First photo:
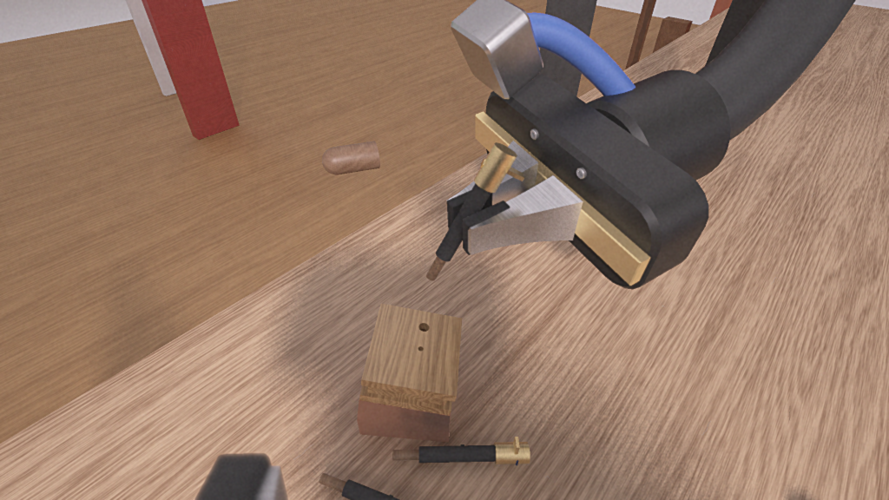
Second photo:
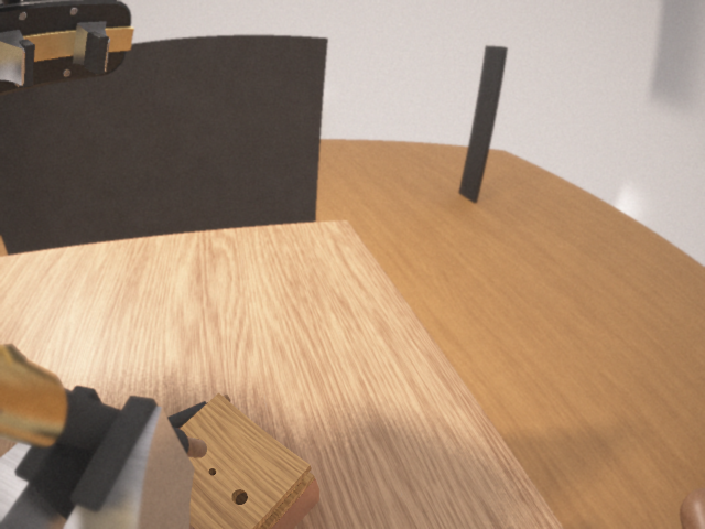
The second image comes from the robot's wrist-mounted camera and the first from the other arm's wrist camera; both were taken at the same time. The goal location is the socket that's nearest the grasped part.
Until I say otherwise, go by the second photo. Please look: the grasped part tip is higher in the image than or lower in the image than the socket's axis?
Higher

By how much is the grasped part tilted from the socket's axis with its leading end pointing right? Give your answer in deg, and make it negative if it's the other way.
1

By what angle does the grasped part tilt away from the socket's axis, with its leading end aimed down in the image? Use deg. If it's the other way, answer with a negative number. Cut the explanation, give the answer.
-18

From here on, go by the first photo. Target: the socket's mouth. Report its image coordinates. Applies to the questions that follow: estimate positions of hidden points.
(424, 327)

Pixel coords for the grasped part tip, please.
(430, 277)

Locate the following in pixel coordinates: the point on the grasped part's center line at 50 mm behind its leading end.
(478, 195)

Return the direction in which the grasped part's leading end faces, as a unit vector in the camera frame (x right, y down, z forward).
[-0.44, 0.76, 0.48]

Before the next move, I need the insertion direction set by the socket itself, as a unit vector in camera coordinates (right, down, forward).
[-0.18, 0.74, 0.65]

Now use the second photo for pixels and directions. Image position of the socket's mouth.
(239, 497)

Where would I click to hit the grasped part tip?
(198, 448)

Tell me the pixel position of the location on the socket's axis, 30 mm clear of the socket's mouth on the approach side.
(211, 473)

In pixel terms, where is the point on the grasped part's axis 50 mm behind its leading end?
(66, 417)

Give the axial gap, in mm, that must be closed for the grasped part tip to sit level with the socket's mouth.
42 mm

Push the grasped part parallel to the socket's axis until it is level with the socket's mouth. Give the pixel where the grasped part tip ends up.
(240, 488)

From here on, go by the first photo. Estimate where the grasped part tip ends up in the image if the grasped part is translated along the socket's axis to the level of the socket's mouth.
(418, 329)

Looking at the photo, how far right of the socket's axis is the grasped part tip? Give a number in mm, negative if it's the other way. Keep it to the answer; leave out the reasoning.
-3

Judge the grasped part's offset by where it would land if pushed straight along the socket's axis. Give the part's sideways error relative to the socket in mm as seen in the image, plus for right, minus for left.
-3 mm
